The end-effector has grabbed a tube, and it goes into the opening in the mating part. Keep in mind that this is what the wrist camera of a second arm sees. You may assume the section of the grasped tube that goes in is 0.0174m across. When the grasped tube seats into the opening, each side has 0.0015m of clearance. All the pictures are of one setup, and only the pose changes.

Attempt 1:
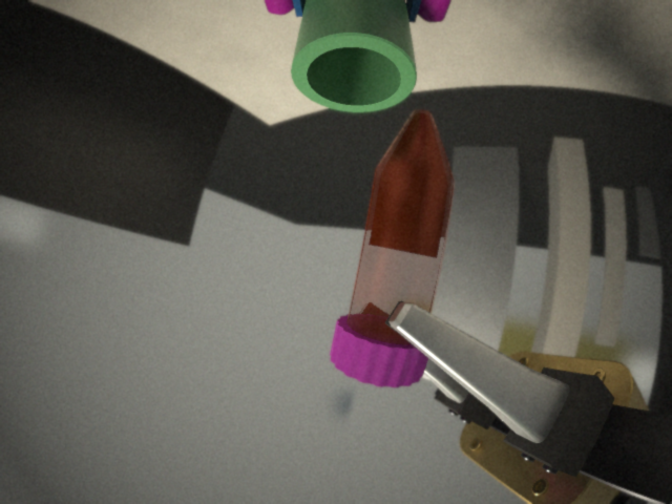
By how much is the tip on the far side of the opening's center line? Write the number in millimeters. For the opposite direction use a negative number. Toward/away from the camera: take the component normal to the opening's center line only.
+7
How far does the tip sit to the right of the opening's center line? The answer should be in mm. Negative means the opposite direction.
+15
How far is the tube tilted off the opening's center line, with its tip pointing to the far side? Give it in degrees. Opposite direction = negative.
-6
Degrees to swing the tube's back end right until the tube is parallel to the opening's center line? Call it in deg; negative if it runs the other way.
+8
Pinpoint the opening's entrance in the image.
(353, 79)
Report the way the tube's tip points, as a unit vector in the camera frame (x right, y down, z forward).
[0.18, -0.98, -0.05]

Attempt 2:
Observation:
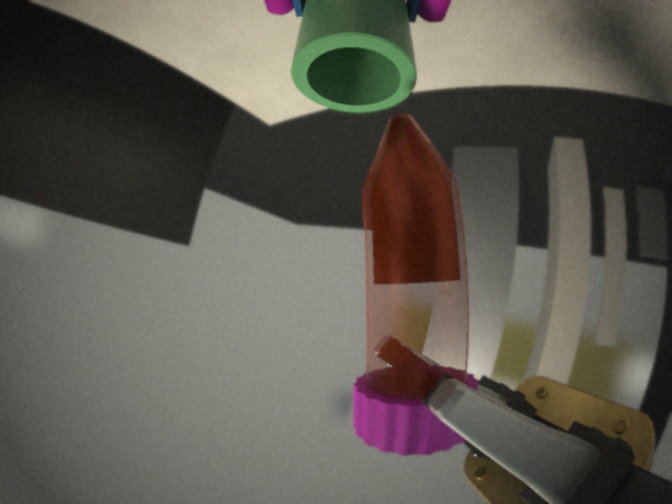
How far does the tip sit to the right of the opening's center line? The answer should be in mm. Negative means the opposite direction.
+10
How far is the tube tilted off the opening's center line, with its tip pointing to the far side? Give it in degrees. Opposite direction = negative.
+3
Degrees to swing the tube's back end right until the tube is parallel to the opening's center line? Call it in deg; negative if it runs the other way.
-6
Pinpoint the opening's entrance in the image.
(353, 79)
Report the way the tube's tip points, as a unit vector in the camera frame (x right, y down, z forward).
[-0.01, -0.99, 0.15]

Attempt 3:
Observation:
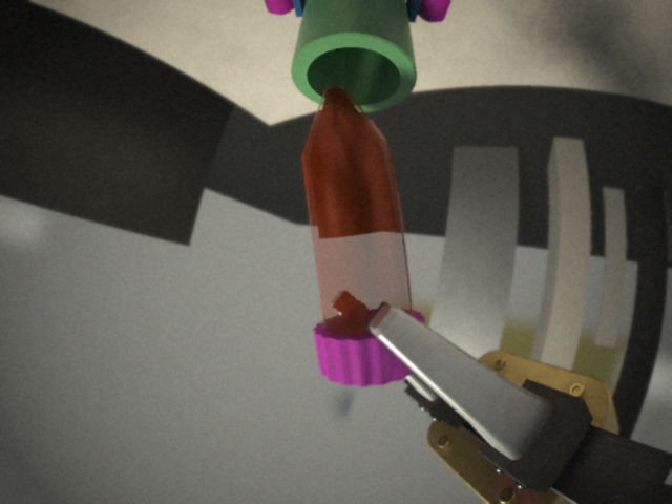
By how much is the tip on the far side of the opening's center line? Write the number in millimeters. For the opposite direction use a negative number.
+1
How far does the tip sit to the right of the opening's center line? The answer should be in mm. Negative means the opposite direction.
-4
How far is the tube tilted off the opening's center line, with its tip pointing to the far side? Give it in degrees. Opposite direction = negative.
-4
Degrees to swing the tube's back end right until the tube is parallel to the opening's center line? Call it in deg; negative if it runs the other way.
-12
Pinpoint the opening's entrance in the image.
(353, 79)
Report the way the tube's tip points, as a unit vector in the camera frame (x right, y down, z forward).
[-0.13, -0.99, 0.01]

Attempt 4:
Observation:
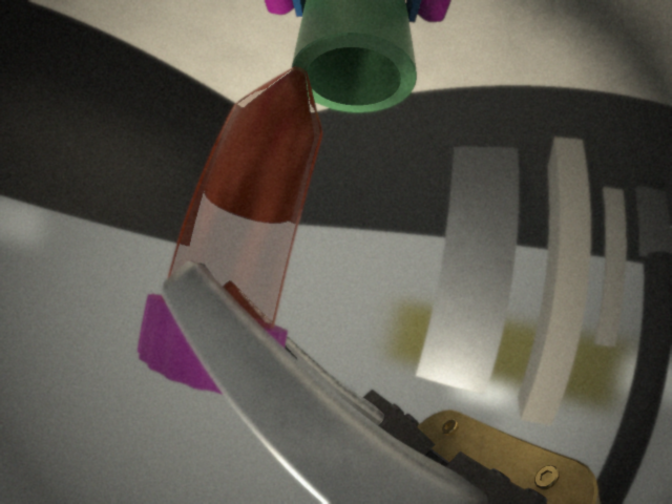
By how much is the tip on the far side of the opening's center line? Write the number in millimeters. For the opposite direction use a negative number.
-1
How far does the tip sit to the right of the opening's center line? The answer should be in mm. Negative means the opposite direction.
-12
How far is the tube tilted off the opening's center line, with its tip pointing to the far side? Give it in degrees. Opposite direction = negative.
+9
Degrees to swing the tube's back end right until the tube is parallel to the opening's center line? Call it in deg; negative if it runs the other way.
+8
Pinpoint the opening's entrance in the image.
(353, 79)
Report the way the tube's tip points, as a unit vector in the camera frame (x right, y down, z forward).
[0.21, -0.95, 0.23]

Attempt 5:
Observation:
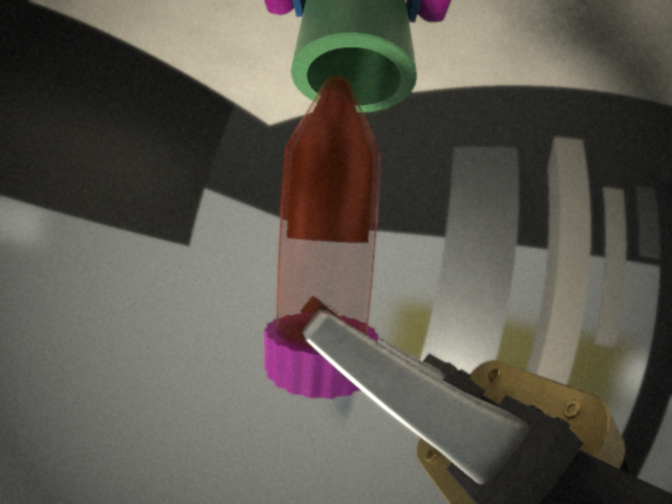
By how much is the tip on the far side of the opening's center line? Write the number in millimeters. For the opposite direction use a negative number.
-4
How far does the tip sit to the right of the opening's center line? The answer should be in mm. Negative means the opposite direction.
-3
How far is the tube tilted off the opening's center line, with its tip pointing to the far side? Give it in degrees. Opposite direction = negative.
-9
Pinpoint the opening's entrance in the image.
(353, 79)
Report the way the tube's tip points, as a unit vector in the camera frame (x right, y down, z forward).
[0.06, -0.99, -0.08]

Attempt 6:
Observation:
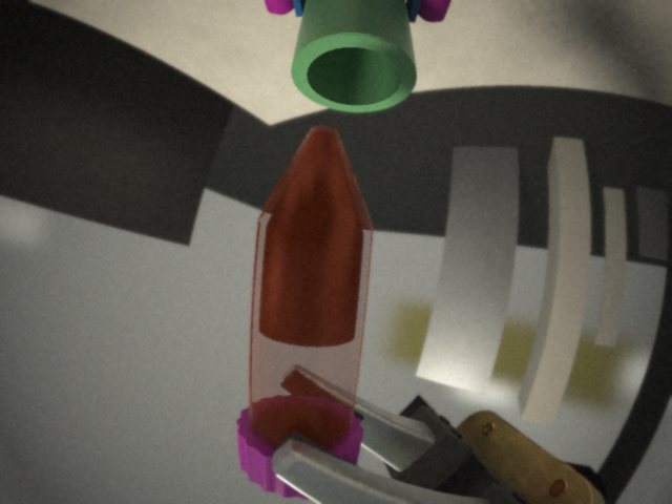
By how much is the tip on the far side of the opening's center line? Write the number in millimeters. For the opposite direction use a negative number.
-8
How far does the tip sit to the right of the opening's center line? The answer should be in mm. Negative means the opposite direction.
-5
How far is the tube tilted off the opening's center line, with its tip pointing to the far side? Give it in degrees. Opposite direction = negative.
-3
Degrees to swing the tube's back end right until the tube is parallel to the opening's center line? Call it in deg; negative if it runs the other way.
0
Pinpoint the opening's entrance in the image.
(353, 79)
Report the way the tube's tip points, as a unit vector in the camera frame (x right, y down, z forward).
[0.08, -1.00, 0.03]

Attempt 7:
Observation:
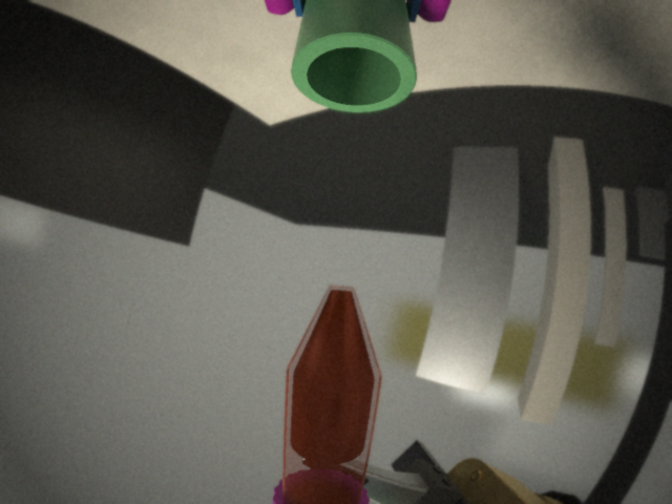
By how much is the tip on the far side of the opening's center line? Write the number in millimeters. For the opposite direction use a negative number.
0
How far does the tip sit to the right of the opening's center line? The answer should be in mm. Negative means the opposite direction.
0
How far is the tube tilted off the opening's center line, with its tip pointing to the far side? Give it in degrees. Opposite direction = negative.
0
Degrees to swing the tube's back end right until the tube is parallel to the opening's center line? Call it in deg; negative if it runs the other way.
0
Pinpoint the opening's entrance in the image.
(353, 79)
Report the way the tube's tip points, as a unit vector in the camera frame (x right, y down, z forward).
[0.08, -0.99, 0.08]

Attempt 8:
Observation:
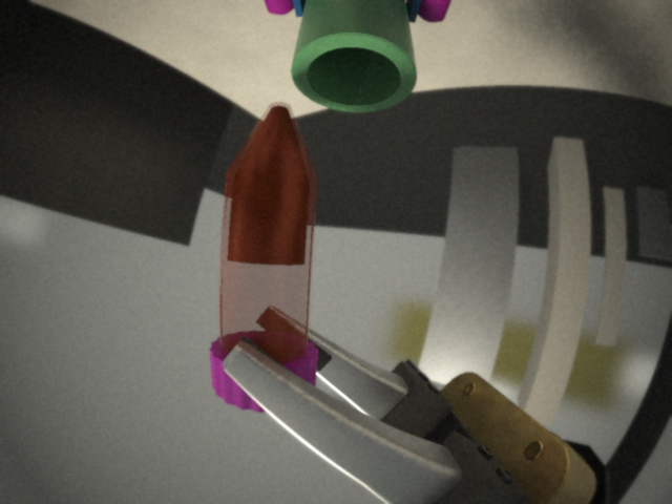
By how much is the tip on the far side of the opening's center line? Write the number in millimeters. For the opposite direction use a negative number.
+2
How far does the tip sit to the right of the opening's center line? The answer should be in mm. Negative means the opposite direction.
-15
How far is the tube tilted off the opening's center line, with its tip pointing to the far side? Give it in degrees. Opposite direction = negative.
-5
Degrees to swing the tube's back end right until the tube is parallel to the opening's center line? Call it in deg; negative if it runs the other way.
-1
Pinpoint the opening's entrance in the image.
(353, 79)
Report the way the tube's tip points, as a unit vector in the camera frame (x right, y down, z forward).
[0.06, -1.00, -0.02]
